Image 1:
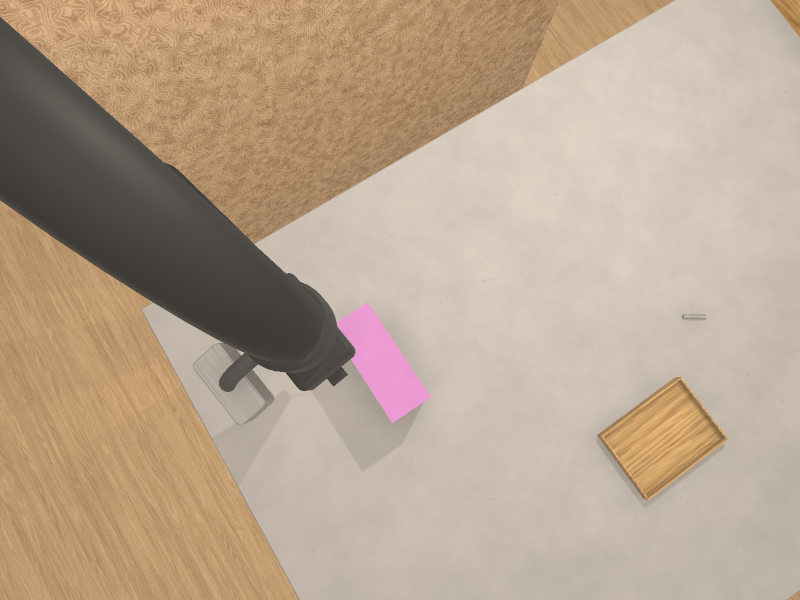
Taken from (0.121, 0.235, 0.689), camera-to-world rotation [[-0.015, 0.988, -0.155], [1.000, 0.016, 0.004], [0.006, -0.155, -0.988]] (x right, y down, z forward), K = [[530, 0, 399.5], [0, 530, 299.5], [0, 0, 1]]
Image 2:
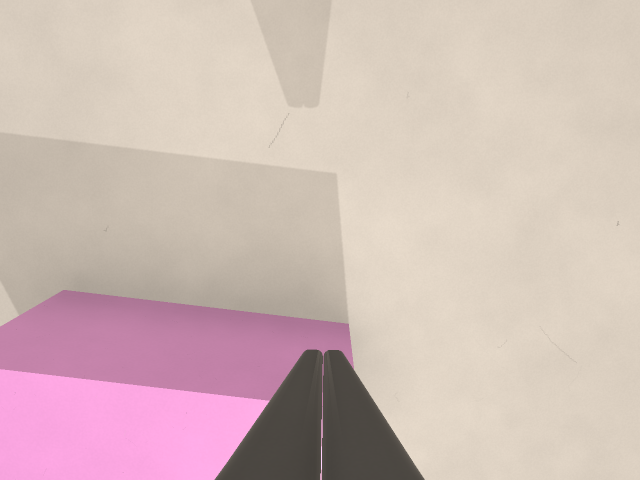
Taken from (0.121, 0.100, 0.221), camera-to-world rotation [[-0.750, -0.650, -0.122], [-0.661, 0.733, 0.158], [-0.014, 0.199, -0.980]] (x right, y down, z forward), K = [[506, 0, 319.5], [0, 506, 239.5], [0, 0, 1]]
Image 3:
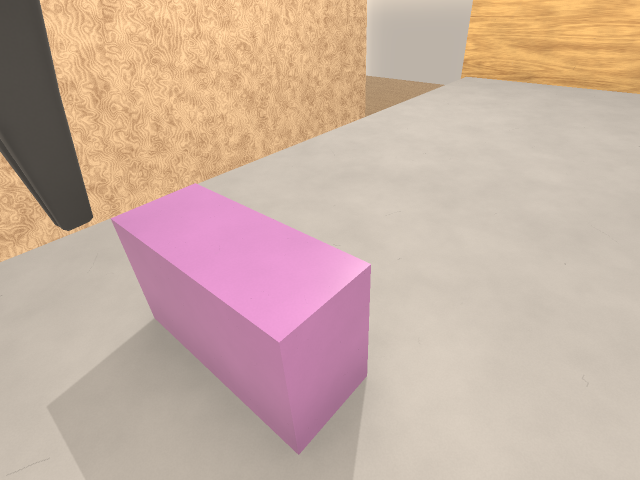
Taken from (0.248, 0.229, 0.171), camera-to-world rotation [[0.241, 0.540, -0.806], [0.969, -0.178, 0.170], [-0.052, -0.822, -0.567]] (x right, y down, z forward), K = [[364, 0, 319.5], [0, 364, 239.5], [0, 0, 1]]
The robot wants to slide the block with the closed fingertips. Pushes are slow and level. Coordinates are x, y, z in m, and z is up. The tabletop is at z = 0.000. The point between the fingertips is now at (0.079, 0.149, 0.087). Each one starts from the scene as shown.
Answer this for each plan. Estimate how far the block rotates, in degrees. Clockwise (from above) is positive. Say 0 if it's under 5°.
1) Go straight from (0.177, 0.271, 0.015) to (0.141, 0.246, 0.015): 0
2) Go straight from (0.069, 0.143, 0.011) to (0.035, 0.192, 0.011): 35
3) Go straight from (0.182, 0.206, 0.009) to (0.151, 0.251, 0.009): -23
